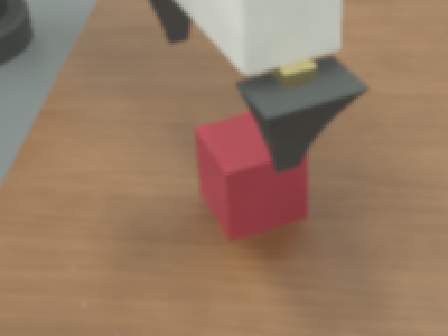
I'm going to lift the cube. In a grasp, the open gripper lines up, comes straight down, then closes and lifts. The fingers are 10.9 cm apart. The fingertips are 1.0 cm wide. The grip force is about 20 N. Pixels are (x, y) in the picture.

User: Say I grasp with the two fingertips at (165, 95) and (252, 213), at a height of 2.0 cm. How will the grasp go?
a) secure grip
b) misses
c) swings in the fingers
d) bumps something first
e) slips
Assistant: a
